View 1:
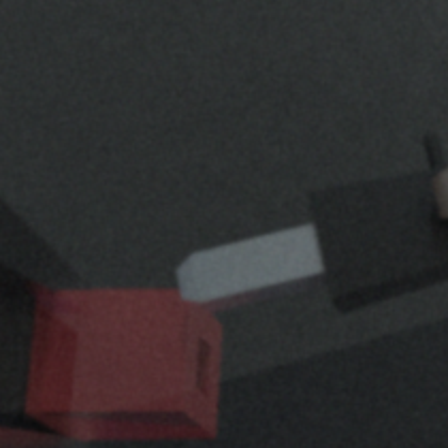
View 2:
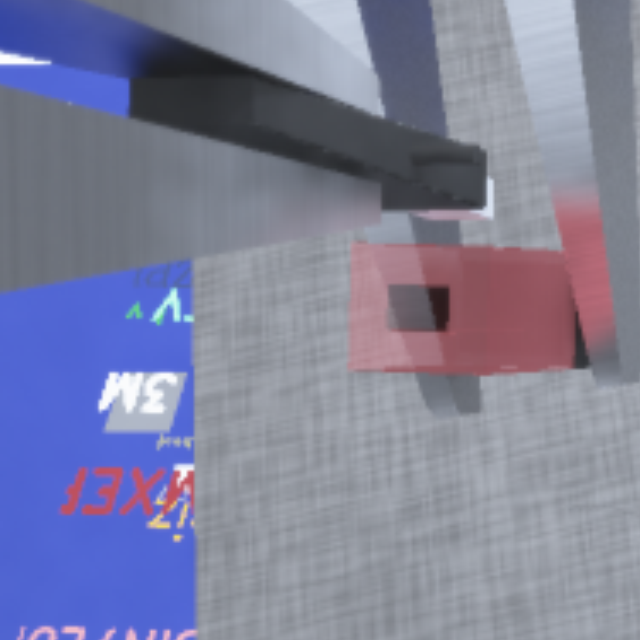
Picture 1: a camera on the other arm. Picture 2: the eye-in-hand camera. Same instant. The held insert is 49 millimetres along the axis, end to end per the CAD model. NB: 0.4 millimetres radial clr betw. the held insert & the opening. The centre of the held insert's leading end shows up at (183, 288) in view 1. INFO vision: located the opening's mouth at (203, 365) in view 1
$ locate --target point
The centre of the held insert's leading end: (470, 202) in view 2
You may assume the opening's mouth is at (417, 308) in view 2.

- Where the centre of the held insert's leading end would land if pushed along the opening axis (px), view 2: (474, 203)

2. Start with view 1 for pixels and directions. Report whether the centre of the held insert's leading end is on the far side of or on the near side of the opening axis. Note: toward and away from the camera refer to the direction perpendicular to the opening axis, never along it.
Near side
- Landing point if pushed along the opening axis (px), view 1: (177, 288)
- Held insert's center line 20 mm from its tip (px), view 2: (381, 170)
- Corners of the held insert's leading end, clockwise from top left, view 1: (176, 270), (184, 277), (189, 305), (181, 299)
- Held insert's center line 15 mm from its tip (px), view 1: (329, 251)

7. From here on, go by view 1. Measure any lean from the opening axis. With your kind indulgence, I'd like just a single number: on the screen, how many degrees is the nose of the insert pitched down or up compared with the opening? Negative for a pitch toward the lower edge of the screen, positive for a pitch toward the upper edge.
-13°

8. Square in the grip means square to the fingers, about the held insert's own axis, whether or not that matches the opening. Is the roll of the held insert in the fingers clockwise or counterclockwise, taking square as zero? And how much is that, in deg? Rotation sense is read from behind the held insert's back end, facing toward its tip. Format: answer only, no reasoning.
0°
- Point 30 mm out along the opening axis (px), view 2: (168, 308)
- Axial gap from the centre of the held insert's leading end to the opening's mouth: 0.6 mm
